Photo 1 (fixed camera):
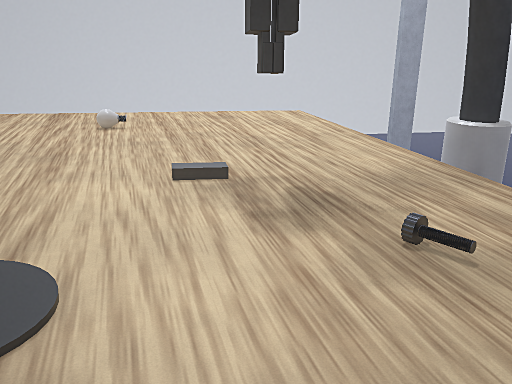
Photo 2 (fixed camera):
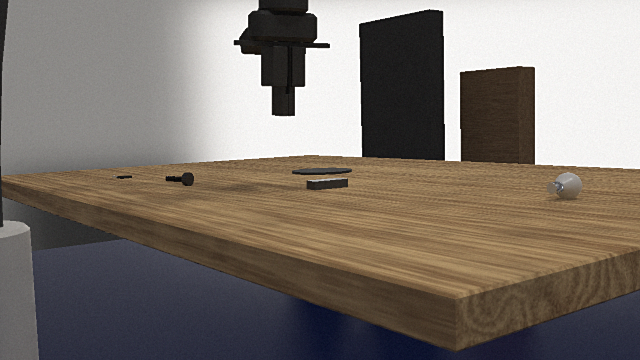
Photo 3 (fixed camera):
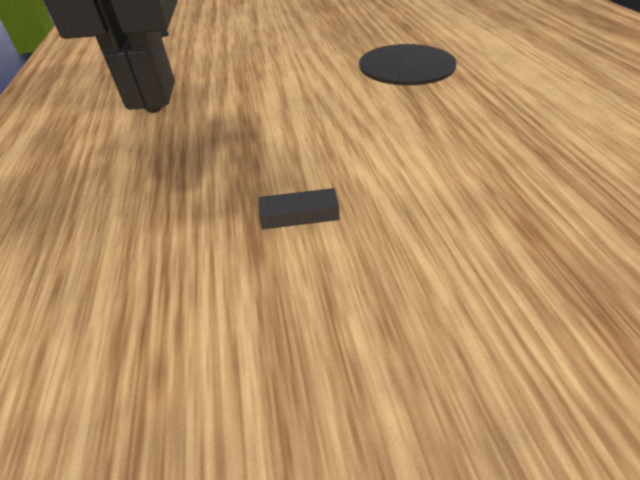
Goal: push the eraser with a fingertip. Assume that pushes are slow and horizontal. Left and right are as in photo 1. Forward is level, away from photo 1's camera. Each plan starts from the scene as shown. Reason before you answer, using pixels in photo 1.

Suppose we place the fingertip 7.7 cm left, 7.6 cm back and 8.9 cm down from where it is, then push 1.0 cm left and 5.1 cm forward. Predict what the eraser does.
Center of mass: (199, 170)
Path: (175, 187) to (173, 171)
Looking along the push, its line passes 2.4 cm left of the center of mass.
Pushing on the left turns it clockwise.
Answer: It slides, and turns clockwise by about 40° (seen from above).

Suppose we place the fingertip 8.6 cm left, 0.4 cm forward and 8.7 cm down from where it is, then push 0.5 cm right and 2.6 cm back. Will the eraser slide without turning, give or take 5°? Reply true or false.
Center of mass: (199, 170)
Path: (179, 163) to (180, 170)
Looking along the push, its line passes 1.7 cm right of the center of mass.
Pushing on the right turns it counterclockwise.
Answer: false

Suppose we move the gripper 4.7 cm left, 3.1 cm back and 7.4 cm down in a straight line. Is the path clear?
Path of the gripper's tip: (270, 73) to (215, 158)
Height above the table: 9.4 cm to 2.0 cm
Nothing is in the way.
Answer: Yes.

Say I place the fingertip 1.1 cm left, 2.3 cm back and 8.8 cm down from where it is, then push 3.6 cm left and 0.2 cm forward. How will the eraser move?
Center of mass: (199, 170)
Path: (255, 172) to (216, 171)
The line of the push goes through the center of mass.
That leaves almost no lever to turn it.
Answer: It slides along with almost no turn.

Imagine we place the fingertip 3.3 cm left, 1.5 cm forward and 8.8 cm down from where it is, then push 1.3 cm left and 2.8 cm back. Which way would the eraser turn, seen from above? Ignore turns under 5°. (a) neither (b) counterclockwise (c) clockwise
Center of mass: (199, 170)
Path: (233, 162) to (217, 169)
Looking along the push, its line passes 1.2 cm left of the center of mass.
Pushing on the left turns it clockwise.
Answer: c

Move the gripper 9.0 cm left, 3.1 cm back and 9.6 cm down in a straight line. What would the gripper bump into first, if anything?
Path of the gripper's tip: (270, 73) to (169, 181)
Height above the table: 9.4 cm to -0.2 cm
After 11.5 cm, a finger hits the eraser at (192, 163).
Answer: The eraser

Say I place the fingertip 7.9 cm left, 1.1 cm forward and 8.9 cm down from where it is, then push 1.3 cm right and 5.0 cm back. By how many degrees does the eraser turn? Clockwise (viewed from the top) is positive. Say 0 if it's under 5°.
Center of mass: (199, 170)
Path: (187, 163) to (194, 177)
Looking along the push, its line passes 0.7 cm right of the center of mass.
Pushing on the right turns it counterclockwise.
Answer: -51

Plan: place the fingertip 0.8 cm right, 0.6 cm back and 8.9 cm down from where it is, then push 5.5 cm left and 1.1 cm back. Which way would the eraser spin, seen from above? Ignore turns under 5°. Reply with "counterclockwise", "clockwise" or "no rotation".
Center of mass: (199, 170)
Path: (275, 168) to (216, 170)
Looking along the push, its line passes 0.1 cm right of the center of mass.
That leaves almost no lever to turn it.
Answer: no rotation
